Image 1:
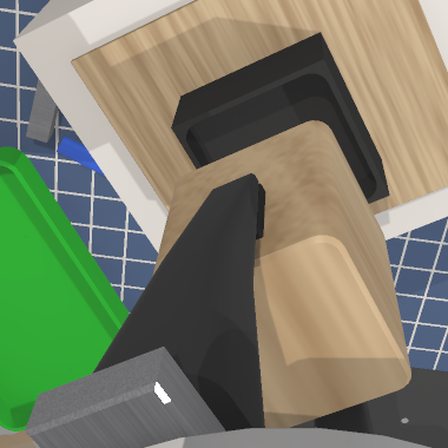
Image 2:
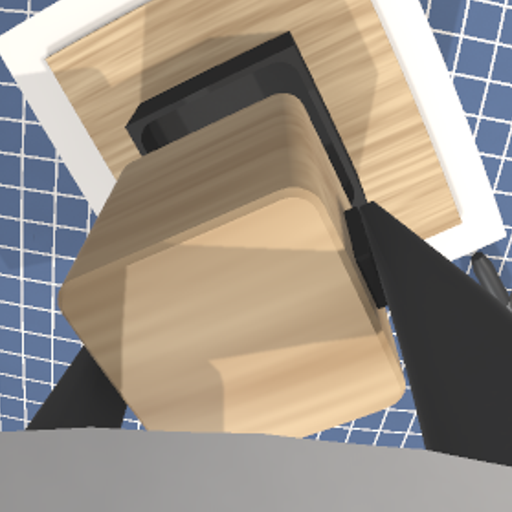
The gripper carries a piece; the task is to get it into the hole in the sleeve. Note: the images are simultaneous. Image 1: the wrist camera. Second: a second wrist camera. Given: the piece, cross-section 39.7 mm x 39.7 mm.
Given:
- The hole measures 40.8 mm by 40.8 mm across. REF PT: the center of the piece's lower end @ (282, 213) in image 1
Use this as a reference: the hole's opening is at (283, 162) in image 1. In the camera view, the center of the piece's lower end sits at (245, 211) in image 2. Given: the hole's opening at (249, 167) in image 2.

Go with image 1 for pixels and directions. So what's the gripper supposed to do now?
It's lined up and straight, so guide it straight in.
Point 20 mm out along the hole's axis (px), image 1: (282, 201)
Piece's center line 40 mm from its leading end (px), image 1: (280, 322)
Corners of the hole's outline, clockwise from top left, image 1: (179, 130), (320, 67), (382, 193), (250, 246)
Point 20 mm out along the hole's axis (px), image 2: (247, 201)
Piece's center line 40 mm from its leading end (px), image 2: (238, 323)
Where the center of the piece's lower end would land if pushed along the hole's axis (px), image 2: (248, 166)
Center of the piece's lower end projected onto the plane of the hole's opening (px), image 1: (282, 163)
